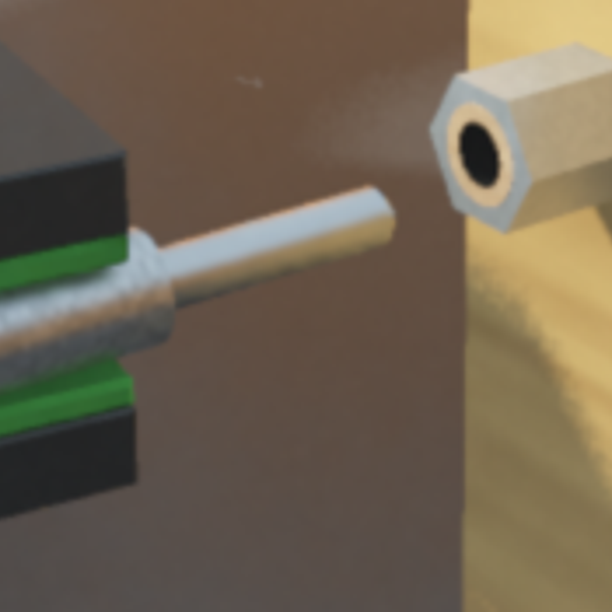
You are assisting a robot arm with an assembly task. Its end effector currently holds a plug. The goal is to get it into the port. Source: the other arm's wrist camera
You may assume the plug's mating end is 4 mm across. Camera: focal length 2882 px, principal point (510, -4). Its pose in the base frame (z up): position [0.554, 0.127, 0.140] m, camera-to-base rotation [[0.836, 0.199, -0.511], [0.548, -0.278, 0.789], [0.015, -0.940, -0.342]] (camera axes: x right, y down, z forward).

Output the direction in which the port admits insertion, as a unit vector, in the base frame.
[0.31, 0.95, 0.00]
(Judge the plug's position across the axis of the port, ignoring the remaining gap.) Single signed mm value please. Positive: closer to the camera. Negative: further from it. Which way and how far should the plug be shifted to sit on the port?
1.8
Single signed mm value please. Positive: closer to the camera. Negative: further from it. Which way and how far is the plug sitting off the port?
-1.8
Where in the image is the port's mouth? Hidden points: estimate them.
(479, 154)
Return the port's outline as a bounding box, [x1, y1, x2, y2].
[458, 120, 501, 189]
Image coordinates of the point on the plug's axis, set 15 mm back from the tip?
(185, 273)
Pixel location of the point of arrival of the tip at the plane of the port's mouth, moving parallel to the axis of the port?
(473, 186)
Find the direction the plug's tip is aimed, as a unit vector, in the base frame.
[0.34, 0.94, 0.01]
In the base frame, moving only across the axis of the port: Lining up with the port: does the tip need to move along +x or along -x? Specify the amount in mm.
0.6 mm +x
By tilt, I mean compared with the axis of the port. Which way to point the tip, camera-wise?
Away from the camera.
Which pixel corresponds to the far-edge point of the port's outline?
(460, 160)
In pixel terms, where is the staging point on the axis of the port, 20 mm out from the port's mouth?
(228, 229)
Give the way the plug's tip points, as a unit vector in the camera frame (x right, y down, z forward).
[0.80, -0.21, 0.56]
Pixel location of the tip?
(382, 214)
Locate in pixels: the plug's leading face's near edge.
(392, 211)
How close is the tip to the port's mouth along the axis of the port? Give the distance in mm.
7.6 mm
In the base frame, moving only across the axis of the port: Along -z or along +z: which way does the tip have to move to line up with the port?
+z
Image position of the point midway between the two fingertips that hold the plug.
(51, 341)
